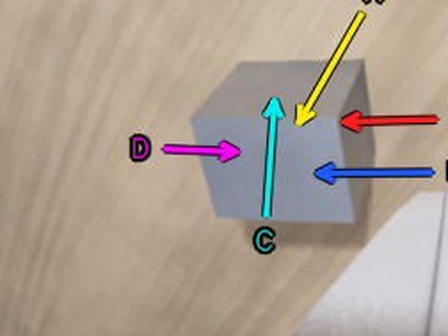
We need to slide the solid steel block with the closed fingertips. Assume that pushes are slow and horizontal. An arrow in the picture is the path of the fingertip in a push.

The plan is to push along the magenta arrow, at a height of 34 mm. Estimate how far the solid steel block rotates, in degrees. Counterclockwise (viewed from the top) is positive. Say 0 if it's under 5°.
0
